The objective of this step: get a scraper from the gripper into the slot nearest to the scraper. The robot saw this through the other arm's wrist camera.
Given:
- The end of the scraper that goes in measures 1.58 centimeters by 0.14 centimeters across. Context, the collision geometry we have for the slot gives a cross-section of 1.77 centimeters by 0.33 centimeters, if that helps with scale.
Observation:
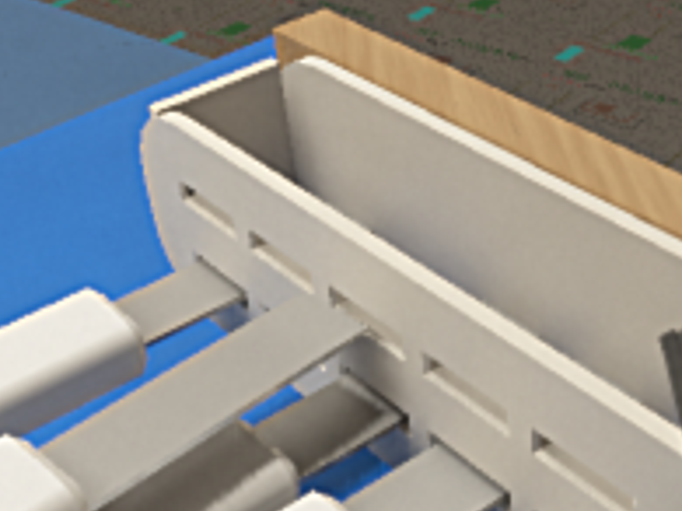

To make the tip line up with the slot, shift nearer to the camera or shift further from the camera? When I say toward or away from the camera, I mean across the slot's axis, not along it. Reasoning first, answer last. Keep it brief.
Tip at (336, 310), slot at (364, 321)
Gap along the axis ≈ 1.7 mm
Pushed straight in, it lands at (344, 306)
Its miss has a component of 10.7 px further from the camera
Scale that way ≈ 2.69 px/mm
Offset = 10.7 / 2.69 = 4.0 mm
Final answer: nearer
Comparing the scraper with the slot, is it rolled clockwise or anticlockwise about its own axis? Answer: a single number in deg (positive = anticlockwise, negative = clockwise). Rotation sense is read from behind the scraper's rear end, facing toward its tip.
0
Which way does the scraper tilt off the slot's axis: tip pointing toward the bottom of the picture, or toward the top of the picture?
up
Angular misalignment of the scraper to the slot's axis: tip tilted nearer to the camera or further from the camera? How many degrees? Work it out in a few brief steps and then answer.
If it were straight, the scraper would be seen about 65° from end-on
It's seen about 60° from end-on
Its rear end leans 65 - 60 = 5° nearer to the camera, so its tip points further from the camera
Final answer: 5 deg further
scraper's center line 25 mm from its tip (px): (215, 385)
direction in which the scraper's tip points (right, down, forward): [0.70, -0.45, 0.55]
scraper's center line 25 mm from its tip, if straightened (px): (206, 379)
